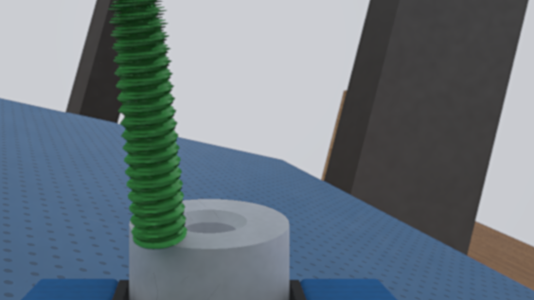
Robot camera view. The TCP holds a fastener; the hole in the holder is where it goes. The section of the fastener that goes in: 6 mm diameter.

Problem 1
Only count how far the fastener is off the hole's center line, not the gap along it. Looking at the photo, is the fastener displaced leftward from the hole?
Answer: Yes
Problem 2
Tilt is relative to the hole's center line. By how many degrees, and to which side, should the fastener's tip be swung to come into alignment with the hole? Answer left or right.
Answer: 5.0 degrees, left
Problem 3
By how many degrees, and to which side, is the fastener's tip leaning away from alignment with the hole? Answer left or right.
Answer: 5.0 degrees, right
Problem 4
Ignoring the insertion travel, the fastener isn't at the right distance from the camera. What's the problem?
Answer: It's too close to the camera.
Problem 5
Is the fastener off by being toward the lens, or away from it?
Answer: Toward the lens, 7.4 mm.
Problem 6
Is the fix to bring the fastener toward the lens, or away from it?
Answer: Away from the lens, 7.4 mm.
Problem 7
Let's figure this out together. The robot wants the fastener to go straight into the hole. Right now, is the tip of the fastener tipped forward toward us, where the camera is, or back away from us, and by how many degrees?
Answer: Back away from us, 6.8 degrees.
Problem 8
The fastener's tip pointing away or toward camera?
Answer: away
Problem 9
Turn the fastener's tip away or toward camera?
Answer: toward
